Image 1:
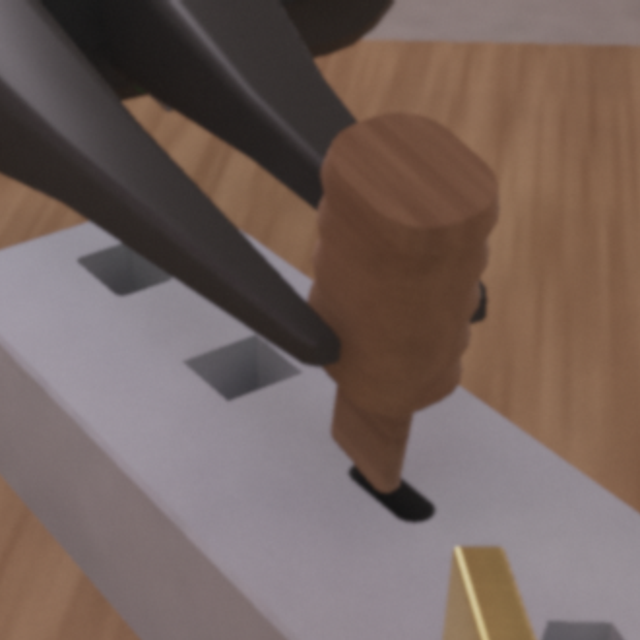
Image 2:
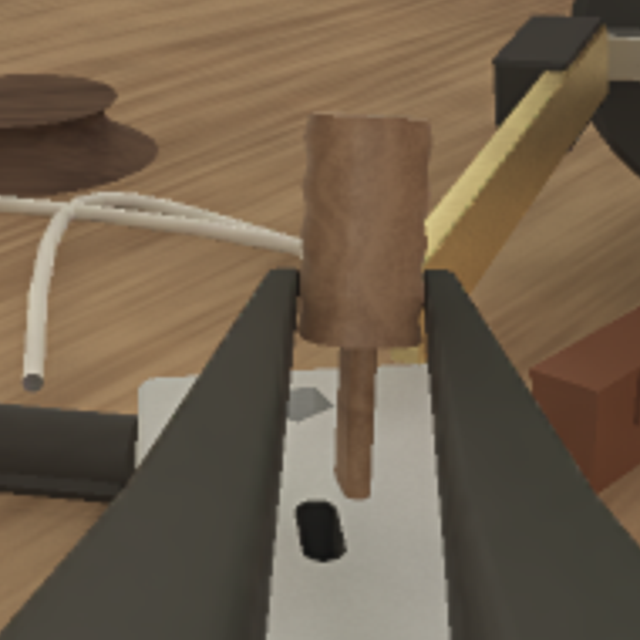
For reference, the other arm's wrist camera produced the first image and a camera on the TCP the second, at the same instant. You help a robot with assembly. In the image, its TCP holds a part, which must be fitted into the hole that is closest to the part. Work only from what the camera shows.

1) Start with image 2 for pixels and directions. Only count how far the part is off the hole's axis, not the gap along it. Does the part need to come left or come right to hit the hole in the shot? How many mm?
Left, 4.3 mm
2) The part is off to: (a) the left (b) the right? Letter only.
b
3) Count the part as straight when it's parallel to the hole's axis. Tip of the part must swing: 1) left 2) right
2
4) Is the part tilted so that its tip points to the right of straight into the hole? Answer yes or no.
no
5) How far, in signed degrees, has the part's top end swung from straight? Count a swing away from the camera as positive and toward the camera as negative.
+14.5°
